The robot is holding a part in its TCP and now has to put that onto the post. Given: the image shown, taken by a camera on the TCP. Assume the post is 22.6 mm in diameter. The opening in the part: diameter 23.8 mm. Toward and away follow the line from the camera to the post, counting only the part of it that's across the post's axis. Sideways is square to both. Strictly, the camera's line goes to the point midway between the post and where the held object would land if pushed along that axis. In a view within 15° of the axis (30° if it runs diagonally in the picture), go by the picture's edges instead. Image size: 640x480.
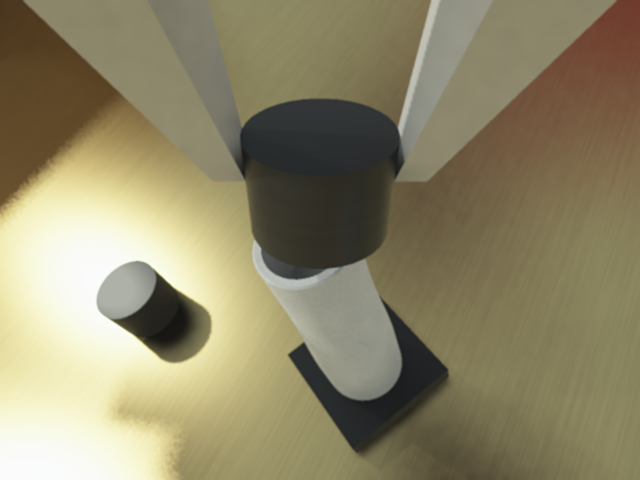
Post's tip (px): [302, 240]
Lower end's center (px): [319, 222]
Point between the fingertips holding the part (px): [319, 167]
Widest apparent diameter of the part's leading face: 137 px
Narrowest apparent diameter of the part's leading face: 86 px
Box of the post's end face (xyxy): [254, 200, 353, 286]
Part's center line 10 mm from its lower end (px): [319, 179]
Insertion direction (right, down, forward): [0.25, 0.55, 0.80]
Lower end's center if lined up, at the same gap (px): [293, 222]
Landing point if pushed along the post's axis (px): [327, 240]
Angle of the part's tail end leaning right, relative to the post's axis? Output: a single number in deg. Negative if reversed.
18.1
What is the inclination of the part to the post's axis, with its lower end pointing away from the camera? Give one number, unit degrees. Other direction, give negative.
-9.1
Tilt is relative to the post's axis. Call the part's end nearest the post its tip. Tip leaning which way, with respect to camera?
Toward the camera.
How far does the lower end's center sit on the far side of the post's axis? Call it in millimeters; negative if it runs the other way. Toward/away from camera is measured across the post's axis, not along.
-3
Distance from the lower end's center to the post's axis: 6 mm
